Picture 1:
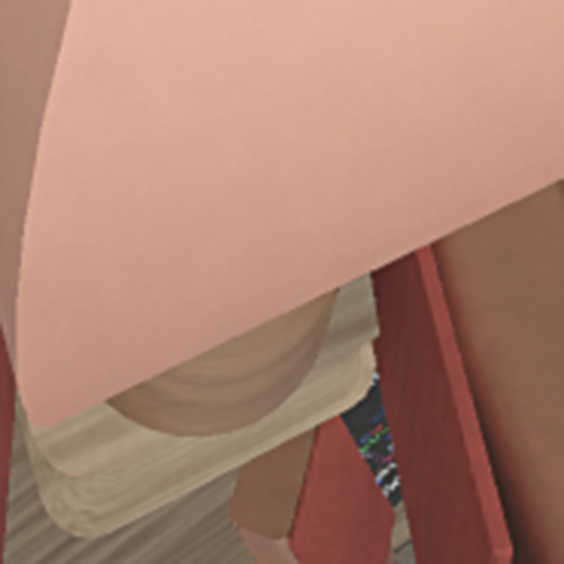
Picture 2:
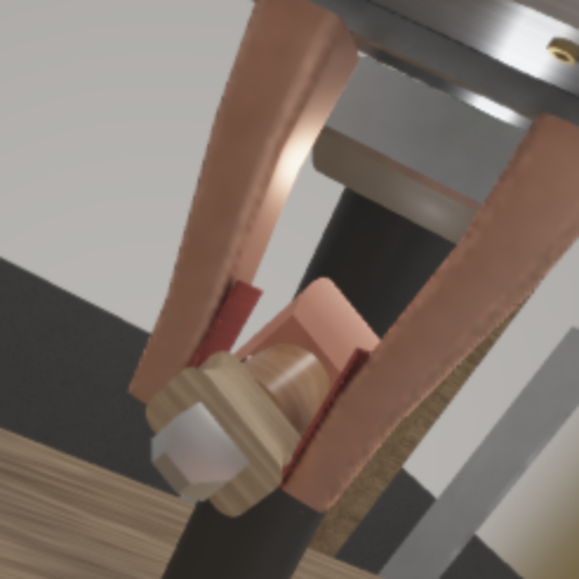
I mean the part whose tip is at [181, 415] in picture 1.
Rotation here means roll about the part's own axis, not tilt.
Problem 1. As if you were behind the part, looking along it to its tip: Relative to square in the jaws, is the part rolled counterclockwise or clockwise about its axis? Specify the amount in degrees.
Counterclockwise, 21°
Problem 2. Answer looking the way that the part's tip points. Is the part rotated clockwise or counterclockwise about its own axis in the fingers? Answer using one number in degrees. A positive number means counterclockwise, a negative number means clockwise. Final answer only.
21
